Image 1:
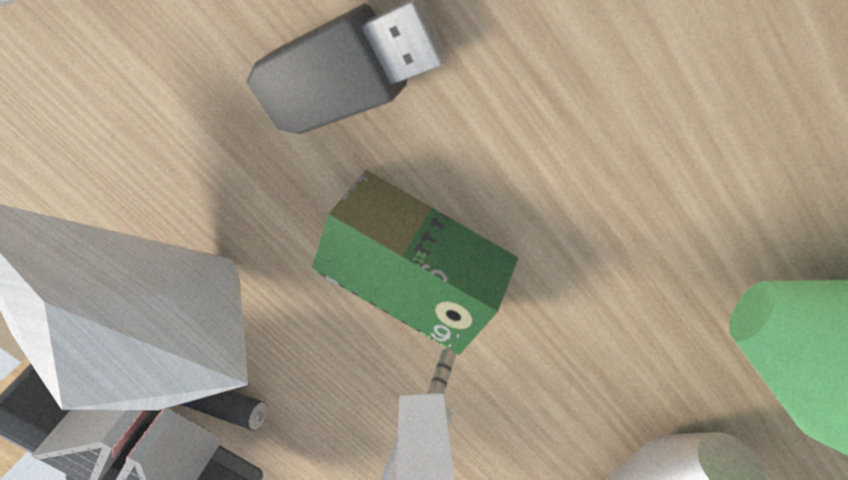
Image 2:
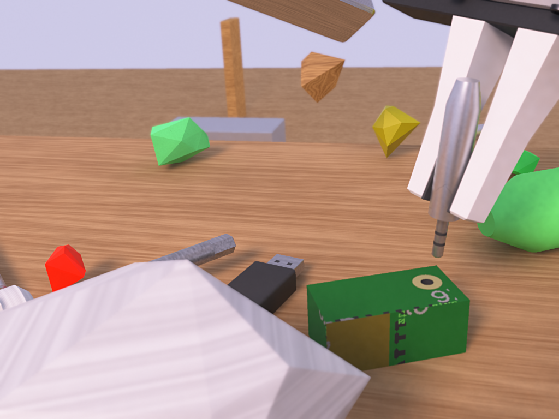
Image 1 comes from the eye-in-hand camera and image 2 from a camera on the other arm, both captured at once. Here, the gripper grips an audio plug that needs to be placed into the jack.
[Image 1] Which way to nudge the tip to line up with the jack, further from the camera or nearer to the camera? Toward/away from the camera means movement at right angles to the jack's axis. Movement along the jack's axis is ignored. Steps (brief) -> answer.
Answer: Image 1: tip at (449, 351), jack at (453, 315)
Image 2: tip at (436, 256), jack at (427, 282)
Let g be the gap along the axis, d the offset away from image 1's camera, and s the offset to the right in image 1
s ≈ 2.5 mm
In image 1 it looks 7.6 mm out along the axis: 0.8 g + 0.6 d - 0.01 s = 7.6
In image 2 it looks 8.1 mm out along the axis: 0.87 g - 0.41 d + 0.27 s = 8.1
Solving: g = 8.9 mm, d = 0.8 mm
Final answer: Nearer

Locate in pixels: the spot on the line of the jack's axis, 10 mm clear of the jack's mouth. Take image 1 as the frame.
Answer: (438, 348)

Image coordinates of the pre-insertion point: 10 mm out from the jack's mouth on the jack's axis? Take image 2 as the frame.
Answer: (428, 253)

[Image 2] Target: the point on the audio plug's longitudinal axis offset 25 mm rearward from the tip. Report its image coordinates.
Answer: (450, 180)

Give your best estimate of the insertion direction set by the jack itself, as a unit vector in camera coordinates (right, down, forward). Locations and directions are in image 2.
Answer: [0.05, 0.92, 0.39]

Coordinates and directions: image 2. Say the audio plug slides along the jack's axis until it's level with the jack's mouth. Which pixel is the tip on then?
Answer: (435, 281)

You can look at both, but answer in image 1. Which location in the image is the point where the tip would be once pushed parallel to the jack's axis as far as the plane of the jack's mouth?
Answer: (462, 321)

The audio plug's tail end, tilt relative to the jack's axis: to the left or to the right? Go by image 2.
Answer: Right
